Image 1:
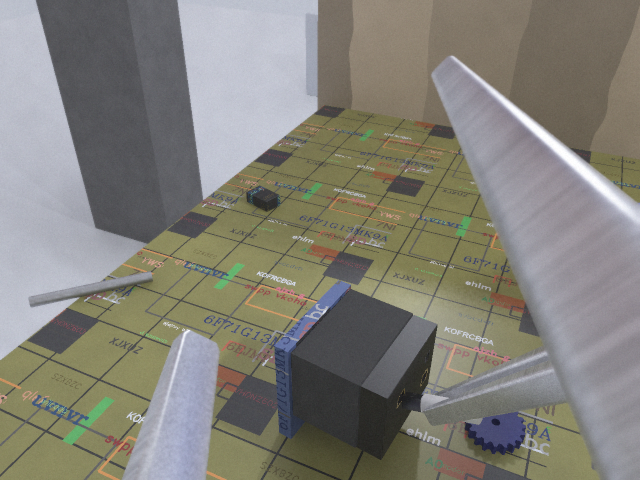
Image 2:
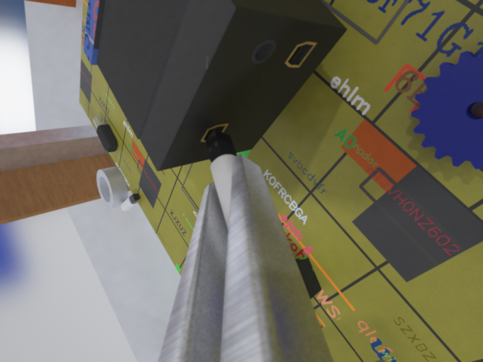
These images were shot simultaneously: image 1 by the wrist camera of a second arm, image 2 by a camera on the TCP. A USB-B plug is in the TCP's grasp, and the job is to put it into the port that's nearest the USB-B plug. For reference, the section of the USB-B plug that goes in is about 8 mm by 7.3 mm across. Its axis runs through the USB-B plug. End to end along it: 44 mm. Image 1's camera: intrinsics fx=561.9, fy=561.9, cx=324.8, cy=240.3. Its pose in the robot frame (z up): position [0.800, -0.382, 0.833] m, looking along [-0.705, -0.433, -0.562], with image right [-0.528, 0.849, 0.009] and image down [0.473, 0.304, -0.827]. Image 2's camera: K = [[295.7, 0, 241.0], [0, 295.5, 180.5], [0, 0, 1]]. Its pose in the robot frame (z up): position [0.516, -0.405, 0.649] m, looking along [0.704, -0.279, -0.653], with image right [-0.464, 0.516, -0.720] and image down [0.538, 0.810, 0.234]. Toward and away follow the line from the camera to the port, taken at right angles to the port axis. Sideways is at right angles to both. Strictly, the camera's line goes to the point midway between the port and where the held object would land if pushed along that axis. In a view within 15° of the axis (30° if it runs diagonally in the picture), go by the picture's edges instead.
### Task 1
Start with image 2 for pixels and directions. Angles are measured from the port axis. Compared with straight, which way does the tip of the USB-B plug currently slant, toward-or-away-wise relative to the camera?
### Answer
Away from the camera
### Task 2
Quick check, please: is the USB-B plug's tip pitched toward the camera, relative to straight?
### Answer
No
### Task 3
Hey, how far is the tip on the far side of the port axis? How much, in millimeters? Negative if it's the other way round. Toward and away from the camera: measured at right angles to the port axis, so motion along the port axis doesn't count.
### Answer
0.1
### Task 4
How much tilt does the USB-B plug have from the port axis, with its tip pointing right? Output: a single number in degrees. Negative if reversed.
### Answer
11.7
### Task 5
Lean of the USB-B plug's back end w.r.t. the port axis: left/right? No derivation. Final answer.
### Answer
Left
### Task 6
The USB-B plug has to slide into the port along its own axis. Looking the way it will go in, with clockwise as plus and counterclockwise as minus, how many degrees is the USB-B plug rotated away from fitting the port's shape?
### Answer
+18.0°
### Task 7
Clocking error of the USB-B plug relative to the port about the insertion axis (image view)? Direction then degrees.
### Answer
CW 18.0 deg
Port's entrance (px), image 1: x=401, y=397
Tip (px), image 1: x=404, y=399
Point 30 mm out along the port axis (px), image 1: x=450, y=420
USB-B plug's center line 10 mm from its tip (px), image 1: x=420, y=402
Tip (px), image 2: x=216, y=138
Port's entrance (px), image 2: x=213, y=133
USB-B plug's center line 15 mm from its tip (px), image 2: x=226, y=169
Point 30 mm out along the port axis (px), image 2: x=254, y=197
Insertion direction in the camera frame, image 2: [-0.52, -0.81, 0.28]
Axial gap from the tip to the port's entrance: 2.3 mm
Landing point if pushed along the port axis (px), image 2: x=213, y=133
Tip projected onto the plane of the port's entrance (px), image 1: x=400, y=397
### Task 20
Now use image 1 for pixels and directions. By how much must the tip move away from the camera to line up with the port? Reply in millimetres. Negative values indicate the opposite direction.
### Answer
0.1
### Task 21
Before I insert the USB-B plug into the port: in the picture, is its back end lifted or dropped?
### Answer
Lifted
